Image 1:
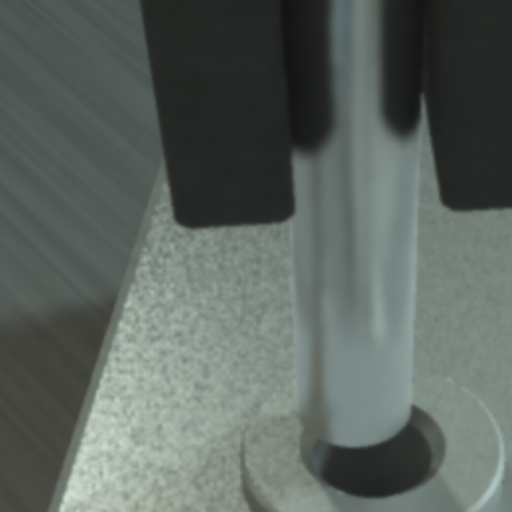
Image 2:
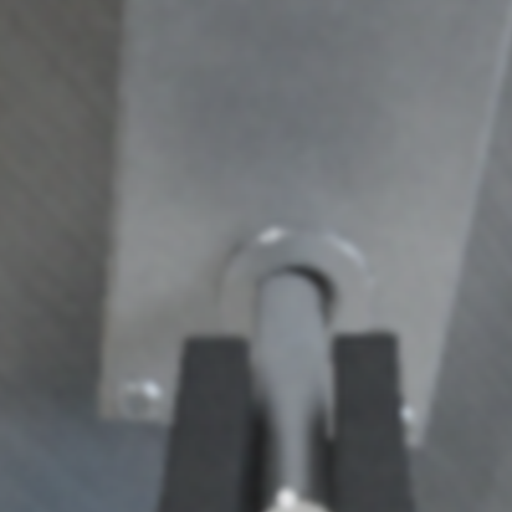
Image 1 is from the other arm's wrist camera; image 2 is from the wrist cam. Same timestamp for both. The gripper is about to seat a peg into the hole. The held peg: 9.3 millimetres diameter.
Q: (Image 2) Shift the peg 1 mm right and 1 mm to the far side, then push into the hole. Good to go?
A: Yes. It's already straight, so go ahead.
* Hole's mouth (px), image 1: [372, 445]
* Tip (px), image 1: [353, 413]
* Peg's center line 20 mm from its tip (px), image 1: [353, 208]
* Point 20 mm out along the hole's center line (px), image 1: [374, 246]
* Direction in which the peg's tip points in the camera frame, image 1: [-0.03, 0.65, 0.76]
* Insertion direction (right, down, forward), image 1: [-0.03, 0.65, 0.76]
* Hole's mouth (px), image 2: [296, 301]
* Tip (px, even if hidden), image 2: [286, 301]
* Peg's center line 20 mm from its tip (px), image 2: [289, 382]
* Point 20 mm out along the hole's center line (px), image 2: [301, 380]
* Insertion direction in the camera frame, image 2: [-0.09, -0.59, 0.80]
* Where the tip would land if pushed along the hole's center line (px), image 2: [285, 293]
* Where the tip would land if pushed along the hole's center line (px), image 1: [353, 434]
